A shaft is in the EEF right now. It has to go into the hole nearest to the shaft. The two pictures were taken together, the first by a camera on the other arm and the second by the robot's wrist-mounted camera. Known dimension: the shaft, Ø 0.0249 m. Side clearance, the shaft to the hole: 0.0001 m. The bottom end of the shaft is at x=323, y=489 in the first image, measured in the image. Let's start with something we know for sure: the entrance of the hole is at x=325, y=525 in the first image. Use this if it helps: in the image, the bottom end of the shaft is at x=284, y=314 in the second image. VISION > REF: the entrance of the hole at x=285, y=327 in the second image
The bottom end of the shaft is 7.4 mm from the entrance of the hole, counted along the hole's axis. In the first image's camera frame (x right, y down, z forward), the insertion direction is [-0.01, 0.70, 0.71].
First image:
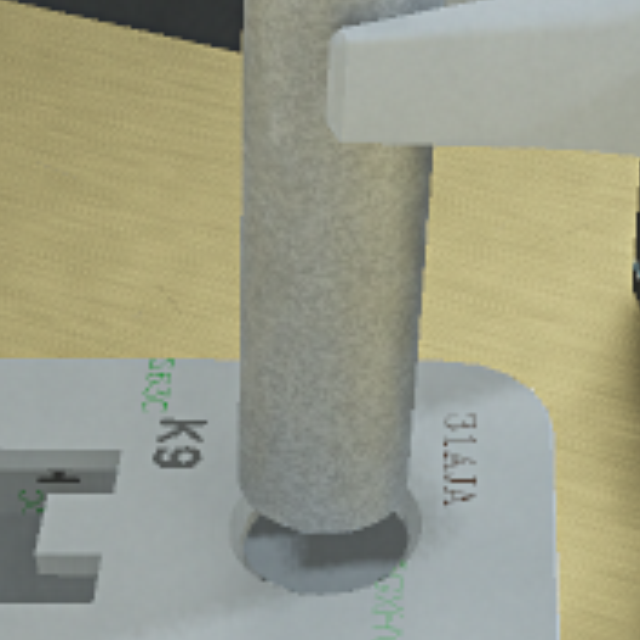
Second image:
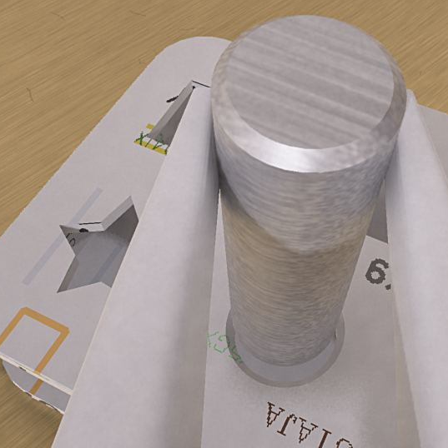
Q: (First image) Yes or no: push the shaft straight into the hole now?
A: No. Tilt the shaft's upper end 5° left and 5° closer to the camera, pivoting on its lower end. Then guide it straight in.

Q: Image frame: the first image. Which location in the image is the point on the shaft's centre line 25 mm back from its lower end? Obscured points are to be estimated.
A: x=329, y=348

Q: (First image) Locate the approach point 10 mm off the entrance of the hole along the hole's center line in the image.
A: x=322, y=476

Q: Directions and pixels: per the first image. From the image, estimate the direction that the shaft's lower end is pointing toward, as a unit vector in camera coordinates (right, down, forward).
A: [-0.09, 0.76, 0.64]

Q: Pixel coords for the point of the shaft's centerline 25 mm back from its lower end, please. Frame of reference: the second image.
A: x=289, y=275

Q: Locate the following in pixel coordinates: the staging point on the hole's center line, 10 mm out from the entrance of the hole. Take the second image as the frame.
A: x=284, y=309

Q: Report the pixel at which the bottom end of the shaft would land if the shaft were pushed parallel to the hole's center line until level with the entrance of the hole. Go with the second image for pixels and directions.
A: x=285, y=327

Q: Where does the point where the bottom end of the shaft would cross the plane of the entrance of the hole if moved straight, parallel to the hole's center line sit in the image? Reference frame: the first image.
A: x=325, y=525
